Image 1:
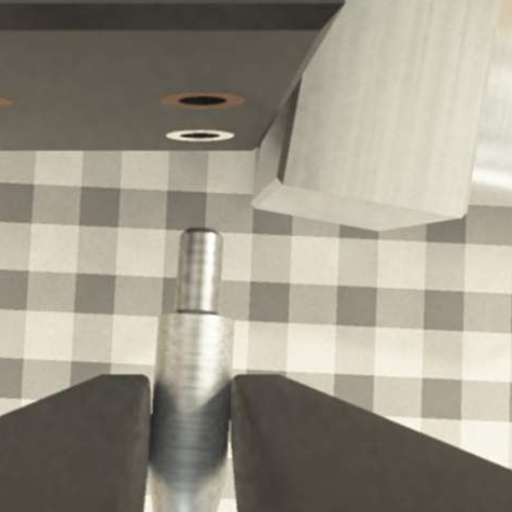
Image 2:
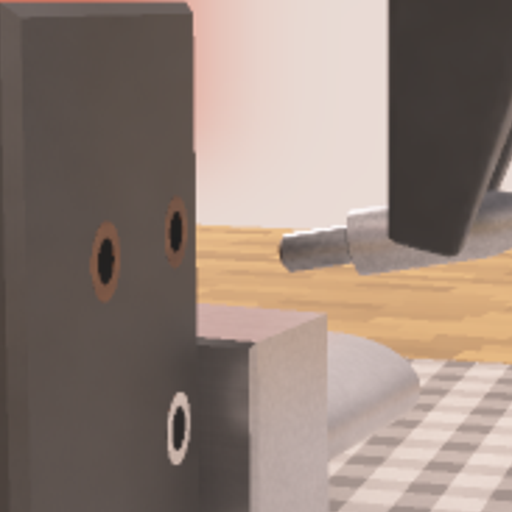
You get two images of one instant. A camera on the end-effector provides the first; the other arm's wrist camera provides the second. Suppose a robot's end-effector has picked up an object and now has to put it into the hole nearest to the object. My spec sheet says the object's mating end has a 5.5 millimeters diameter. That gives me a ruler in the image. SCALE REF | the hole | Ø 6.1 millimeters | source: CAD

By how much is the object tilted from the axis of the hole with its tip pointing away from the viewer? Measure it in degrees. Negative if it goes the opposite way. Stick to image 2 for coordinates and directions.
5

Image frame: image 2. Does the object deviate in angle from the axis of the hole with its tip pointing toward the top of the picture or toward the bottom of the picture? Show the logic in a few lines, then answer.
Tip at x=283, y=254
30 mm back along its center line: x=491, y=222
If it were straight, that would be at x=497, y=260
The difference has a component of 38.3 px toward the top of the picture
At about 7.38 px/mm, that's 38.3 / 7.38 = 5.2 mm
Its back end leans asin(5.2 / 30) = 10° that way, so its tip points toward the bottom of the picture
=> Down

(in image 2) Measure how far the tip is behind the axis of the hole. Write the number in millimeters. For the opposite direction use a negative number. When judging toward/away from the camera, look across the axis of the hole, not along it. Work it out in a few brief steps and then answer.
Image 2: tip at x=283, y=254, hole at x=175, y=231
Image 1: tip at x=201, y=230, hole at x=202, y=100
Let g be the gap along the axis, d the offset away from image 2's camera, and s the offset downward in image 2
s ≈ 2.7 mm
In image 2 it looks 15.2 mm out along the axis: 0.95 g + 0.31 d = 15.2
In image 1 it looks -0.1 mm across the axis (right is positive): 0.99 d - 0.16 s = -0.1
Solving: g = 15.9 mm, d = 0.3 mm
=> 0.3

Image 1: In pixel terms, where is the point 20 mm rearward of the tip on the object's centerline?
x=191, y=394

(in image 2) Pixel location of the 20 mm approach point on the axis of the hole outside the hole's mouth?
x=311, y=235

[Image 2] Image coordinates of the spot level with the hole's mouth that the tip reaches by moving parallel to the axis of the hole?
x=176, y=250

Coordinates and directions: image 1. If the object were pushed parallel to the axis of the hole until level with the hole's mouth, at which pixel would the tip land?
x=201, y=104
